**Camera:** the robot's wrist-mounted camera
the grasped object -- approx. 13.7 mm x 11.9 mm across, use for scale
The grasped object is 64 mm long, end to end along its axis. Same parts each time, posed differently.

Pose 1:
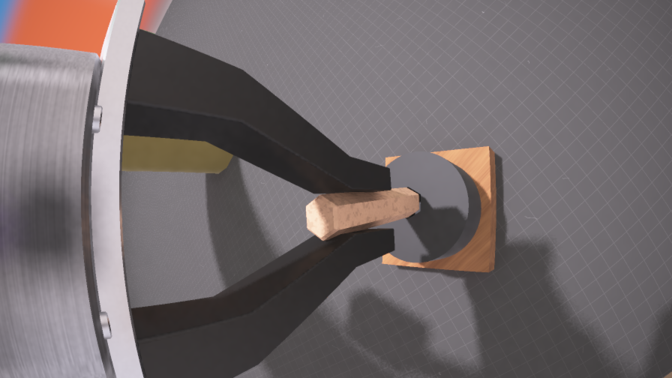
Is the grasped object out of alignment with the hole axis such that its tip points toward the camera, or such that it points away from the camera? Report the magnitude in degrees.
6° away
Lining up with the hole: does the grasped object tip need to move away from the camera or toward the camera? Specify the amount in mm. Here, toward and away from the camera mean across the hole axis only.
1.9 mm away
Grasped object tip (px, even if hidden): (407, 202)
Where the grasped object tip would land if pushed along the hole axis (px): (411, 202)
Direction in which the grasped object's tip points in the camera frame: [0.60, -0.05, 0.80]

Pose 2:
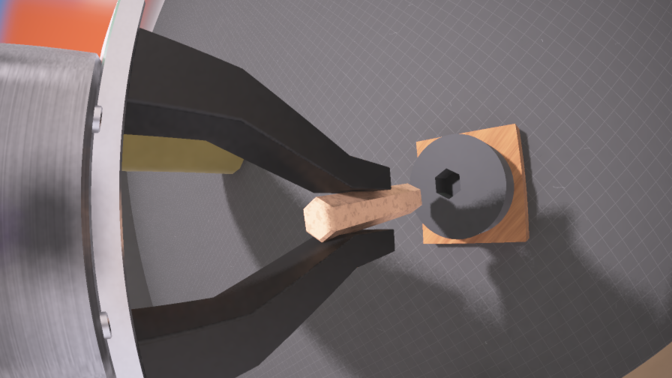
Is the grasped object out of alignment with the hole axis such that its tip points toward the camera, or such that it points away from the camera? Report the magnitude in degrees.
4° away
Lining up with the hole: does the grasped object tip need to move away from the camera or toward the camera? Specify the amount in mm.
10.0 mm toward
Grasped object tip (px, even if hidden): (410, 198)
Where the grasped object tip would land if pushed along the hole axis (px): (429, 197)
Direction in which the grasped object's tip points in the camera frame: [0.62, -0.09, 0.78]
